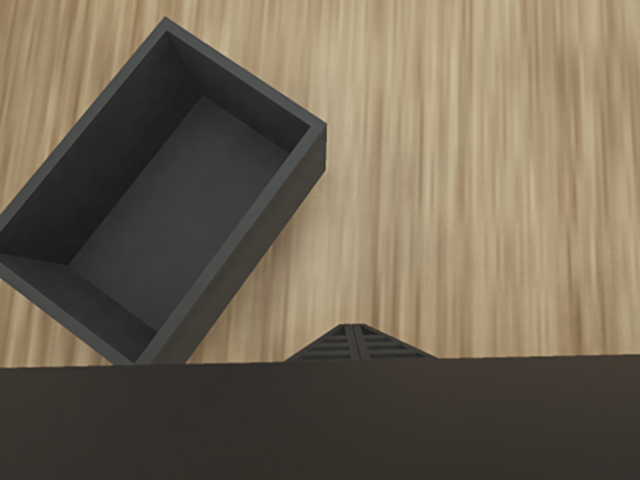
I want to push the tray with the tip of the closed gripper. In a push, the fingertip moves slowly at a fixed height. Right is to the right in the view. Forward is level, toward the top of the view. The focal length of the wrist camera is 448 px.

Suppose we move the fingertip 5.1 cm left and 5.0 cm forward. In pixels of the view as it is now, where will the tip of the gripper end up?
(207, 186)

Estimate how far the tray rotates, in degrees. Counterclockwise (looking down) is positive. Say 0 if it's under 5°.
10

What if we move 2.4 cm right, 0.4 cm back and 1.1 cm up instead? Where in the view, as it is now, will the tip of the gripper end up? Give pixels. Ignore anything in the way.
(428, 343)

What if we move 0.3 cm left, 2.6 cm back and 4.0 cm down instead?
(338, 388)

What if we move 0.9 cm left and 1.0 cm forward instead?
(326, 300)
